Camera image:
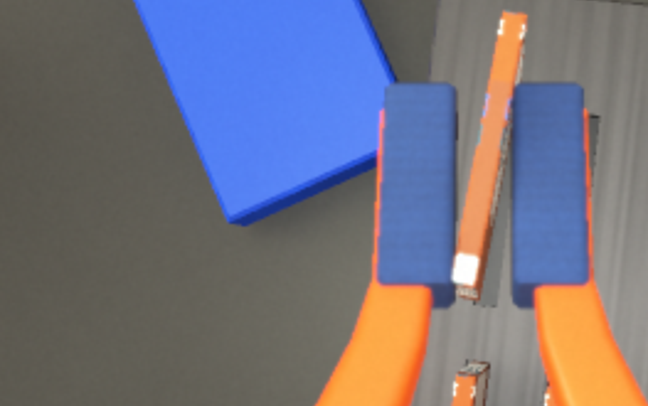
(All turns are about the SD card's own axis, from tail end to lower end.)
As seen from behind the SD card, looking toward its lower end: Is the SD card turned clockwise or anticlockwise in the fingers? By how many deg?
clockwise, 11°
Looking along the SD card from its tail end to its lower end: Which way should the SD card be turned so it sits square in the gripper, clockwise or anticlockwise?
anticlockwise
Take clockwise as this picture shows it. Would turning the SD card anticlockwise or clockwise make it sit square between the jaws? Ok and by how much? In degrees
anticlockwise, 11°
